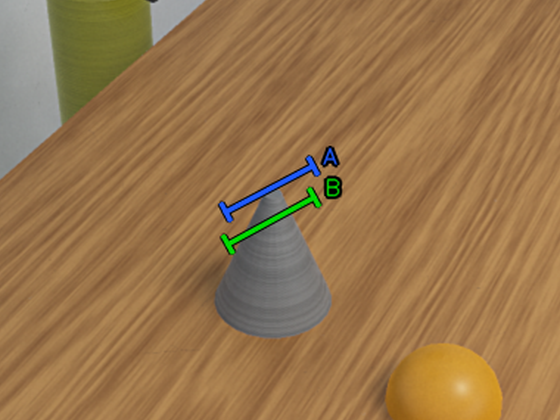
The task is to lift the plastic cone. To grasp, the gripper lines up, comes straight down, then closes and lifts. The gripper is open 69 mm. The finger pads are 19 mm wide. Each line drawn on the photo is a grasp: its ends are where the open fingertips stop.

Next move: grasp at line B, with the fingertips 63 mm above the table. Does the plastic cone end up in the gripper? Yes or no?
Yes
